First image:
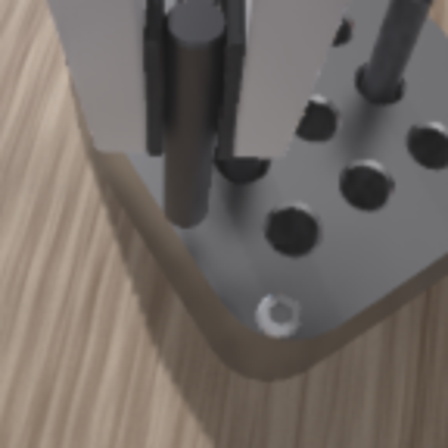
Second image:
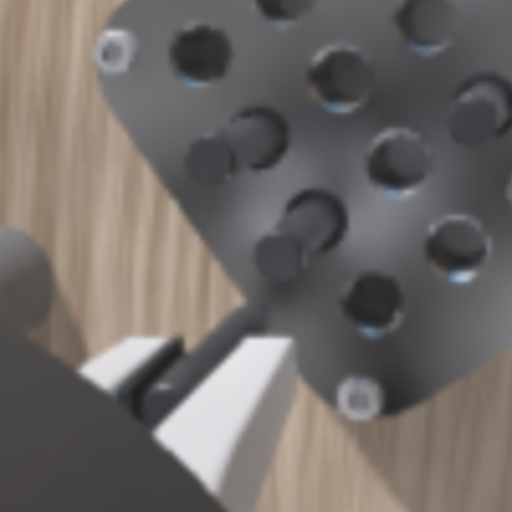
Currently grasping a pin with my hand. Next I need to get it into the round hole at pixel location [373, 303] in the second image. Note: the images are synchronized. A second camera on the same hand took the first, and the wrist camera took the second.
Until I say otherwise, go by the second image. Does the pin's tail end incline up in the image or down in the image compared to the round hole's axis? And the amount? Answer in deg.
up, 1°
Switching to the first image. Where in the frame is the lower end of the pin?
(185, 209)
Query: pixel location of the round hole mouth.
(293, 229)
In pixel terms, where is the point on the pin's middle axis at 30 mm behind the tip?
(193, 73)
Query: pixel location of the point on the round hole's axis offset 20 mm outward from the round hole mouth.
(316, 161)
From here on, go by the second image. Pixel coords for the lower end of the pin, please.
(248, 325)
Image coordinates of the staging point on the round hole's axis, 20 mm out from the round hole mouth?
(349, 342)
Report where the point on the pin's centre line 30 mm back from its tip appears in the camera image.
(186, 391)
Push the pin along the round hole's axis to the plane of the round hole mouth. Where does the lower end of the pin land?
(261, 311)
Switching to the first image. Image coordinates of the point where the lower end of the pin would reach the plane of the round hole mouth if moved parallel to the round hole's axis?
(184, 232)
